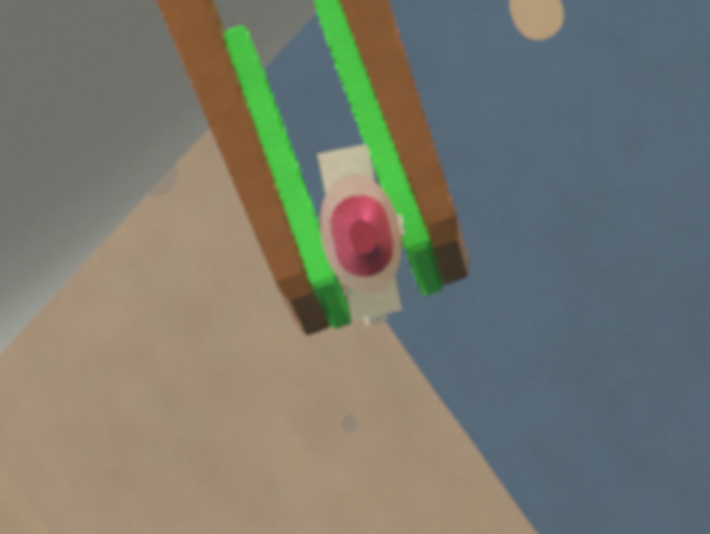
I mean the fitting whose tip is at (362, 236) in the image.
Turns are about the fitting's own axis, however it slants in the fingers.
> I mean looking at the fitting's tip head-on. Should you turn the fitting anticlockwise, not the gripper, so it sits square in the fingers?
Yes

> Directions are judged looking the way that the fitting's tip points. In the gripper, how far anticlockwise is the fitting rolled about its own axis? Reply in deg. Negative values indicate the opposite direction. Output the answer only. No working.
9

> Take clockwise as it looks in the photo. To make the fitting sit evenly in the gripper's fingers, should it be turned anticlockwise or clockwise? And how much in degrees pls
9° anticlockwise

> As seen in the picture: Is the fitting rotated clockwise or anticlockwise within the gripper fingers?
Clockwise
